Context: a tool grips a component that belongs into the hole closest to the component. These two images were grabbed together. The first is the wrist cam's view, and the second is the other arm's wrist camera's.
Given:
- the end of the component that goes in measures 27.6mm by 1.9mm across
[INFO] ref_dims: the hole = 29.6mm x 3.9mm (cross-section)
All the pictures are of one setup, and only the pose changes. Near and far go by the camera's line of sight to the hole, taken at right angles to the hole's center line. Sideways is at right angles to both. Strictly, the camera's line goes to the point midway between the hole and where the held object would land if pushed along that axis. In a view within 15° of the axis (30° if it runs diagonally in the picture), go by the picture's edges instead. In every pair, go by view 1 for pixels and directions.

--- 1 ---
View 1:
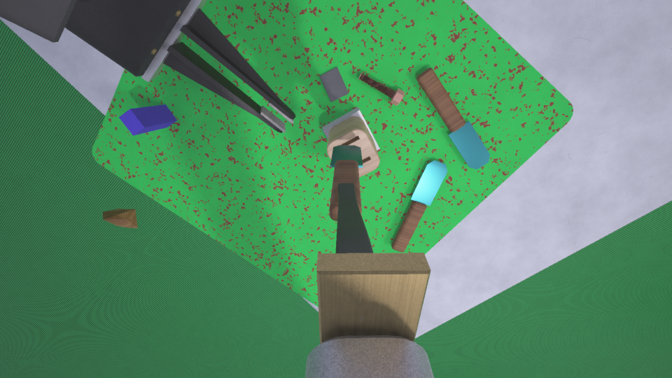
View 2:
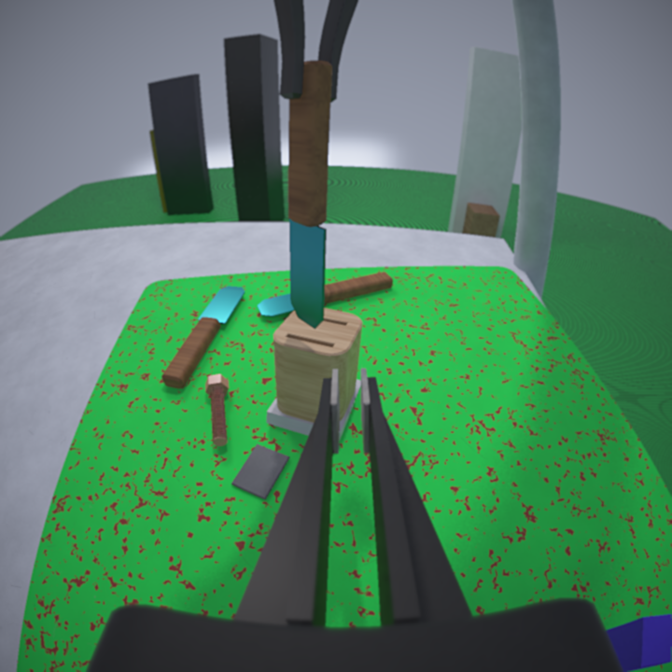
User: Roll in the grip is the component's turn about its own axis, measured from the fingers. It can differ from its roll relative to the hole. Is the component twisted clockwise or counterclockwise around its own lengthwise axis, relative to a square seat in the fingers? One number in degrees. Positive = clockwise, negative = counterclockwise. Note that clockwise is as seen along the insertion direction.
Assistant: 0

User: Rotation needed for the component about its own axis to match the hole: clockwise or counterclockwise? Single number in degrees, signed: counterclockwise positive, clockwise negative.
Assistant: 30

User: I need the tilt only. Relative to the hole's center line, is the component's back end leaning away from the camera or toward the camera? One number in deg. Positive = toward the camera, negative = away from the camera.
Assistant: 2

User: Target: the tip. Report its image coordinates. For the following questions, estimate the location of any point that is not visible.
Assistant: (347, 145)

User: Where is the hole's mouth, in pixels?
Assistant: (346, 143)

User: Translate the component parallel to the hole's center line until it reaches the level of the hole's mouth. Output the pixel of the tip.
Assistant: (346, 141)

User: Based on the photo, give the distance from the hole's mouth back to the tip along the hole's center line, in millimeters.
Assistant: 12.2 mm

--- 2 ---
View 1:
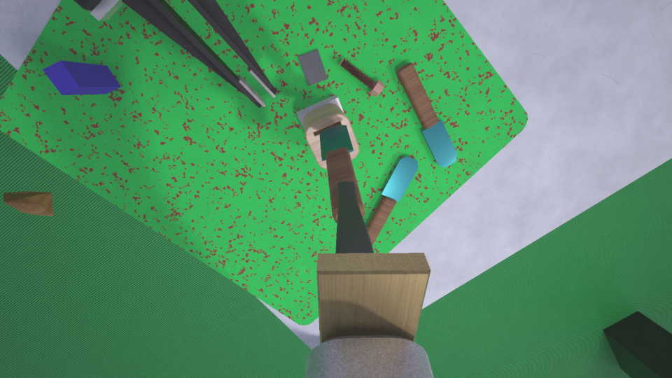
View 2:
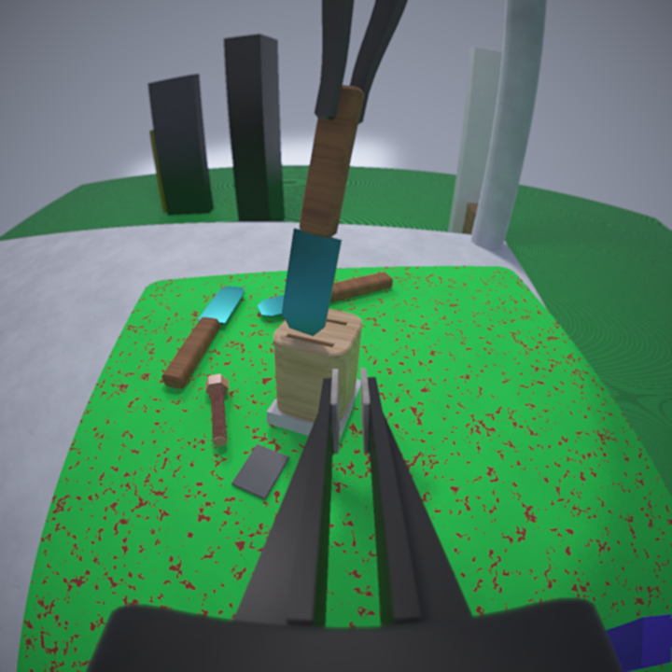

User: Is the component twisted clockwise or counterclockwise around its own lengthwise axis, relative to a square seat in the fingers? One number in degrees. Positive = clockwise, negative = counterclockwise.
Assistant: -18

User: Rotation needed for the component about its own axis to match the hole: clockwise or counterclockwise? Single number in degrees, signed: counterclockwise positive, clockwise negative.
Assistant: 4

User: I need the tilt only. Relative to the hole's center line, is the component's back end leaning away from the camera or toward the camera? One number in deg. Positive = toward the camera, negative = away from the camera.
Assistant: -6

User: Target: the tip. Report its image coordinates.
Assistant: (332, 127)

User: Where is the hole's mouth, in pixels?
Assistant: (327, 128)

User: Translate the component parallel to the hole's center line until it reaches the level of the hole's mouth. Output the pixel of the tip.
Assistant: (331, 126)

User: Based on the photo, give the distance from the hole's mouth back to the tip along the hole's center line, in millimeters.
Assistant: 4.3 mm
